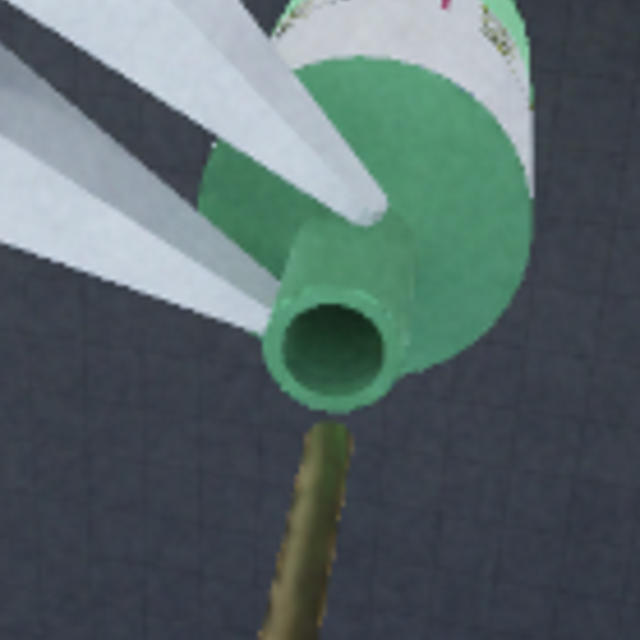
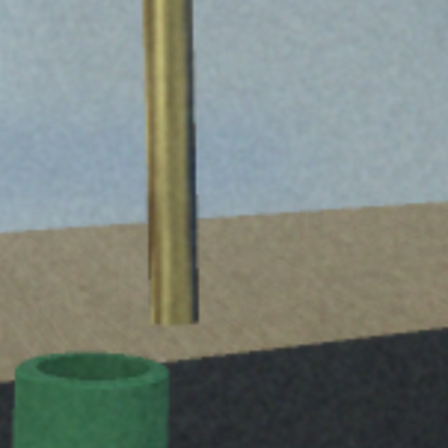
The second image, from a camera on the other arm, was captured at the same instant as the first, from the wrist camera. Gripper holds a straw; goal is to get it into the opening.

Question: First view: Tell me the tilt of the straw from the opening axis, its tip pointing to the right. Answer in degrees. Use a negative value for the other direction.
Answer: 0
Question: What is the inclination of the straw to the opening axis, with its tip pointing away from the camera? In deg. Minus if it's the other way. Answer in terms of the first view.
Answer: 3
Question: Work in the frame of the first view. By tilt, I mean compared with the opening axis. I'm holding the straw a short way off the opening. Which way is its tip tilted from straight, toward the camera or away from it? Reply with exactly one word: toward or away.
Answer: away
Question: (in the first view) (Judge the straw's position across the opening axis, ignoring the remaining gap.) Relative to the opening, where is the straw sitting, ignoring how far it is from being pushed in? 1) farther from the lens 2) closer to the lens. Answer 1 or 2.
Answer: 1
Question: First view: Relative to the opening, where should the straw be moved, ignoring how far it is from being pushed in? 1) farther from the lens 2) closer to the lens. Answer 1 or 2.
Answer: 2
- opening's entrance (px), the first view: (333, 351)
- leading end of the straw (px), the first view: (329, 441)
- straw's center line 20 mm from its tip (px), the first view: (313, 518)
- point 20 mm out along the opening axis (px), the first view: (314, 427)
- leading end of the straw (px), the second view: (174, 321)
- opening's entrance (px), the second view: (92, 367)
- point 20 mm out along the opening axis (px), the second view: (97, 204)
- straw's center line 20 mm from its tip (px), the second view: (170, 163)
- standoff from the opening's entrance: 5.3 mm
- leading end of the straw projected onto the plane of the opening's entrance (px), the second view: (173, 362)
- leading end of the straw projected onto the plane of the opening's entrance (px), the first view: (333, 421)
